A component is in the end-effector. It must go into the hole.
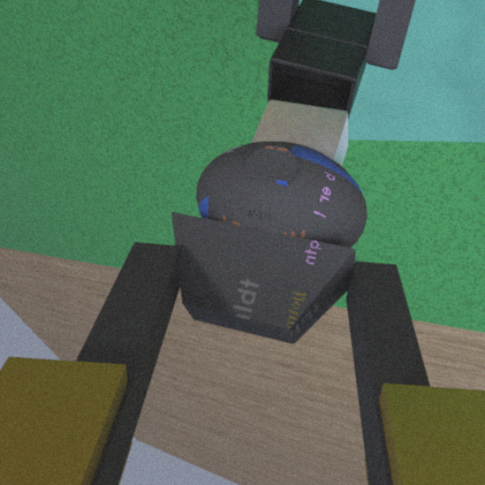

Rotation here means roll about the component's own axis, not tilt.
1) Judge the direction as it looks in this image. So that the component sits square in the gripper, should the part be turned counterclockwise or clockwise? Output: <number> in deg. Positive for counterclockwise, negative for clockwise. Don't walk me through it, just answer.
-10
